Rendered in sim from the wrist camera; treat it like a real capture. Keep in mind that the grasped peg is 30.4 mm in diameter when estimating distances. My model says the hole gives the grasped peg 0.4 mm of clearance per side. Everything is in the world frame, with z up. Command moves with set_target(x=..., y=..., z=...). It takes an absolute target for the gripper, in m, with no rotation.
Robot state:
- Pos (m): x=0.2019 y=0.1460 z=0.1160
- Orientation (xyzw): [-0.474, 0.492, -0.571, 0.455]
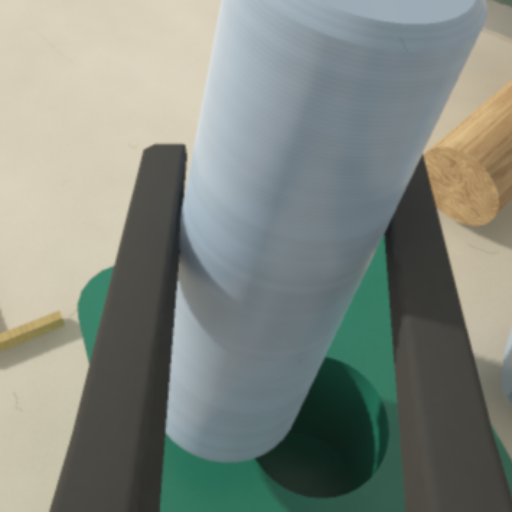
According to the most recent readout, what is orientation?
[-0.474, 0.492, -0.571, 0.455]
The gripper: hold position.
set_target(x=0.2019, y=0.1460, z=0.1160)
